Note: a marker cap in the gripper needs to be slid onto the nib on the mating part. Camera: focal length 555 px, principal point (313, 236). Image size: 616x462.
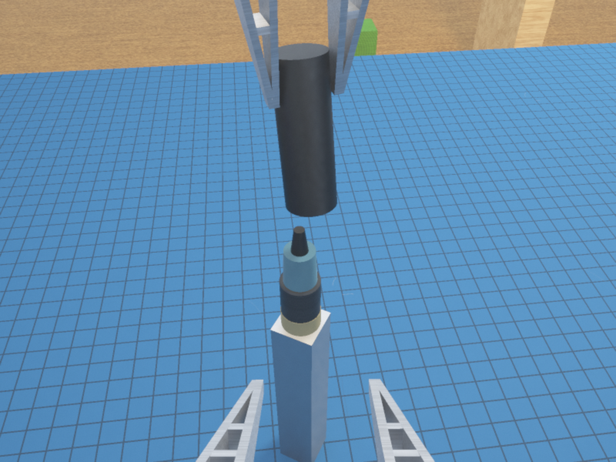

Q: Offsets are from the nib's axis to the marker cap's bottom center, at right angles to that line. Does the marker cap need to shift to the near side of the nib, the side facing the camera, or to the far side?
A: near
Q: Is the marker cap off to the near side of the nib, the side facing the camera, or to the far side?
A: far
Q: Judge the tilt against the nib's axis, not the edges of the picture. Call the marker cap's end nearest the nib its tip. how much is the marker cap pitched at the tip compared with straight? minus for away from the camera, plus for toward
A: +9.7°
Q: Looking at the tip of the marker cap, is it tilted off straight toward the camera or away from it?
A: Toward
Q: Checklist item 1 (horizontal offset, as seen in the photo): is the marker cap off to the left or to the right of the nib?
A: Right
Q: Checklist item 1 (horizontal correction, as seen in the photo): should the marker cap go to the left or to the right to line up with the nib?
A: Left
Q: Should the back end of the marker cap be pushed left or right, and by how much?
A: Right, 4.0°
